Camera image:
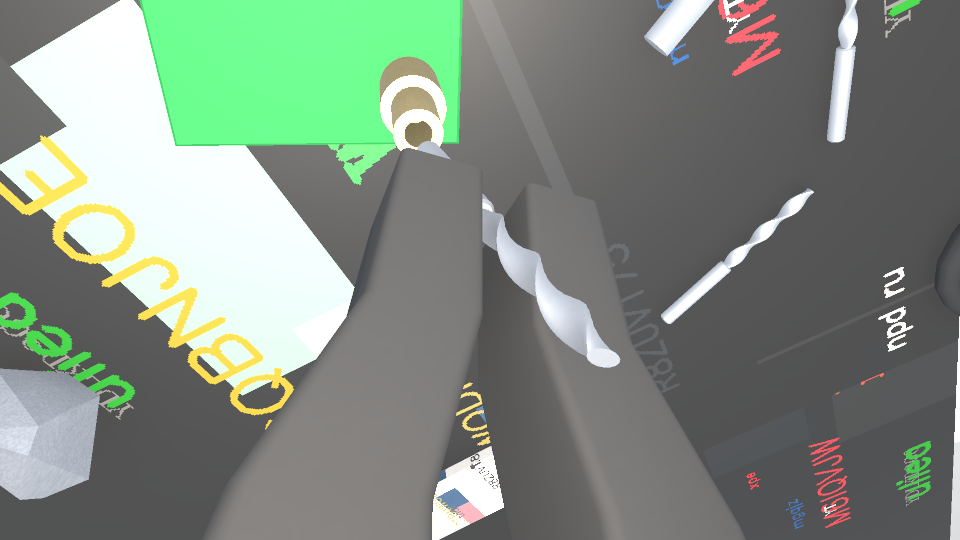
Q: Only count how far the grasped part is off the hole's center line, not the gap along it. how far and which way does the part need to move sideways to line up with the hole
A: 1 mm left

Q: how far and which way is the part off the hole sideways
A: 1 mm right

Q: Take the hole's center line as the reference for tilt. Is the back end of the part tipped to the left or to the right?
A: right

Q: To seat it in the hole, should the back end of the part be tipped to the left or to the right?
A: left
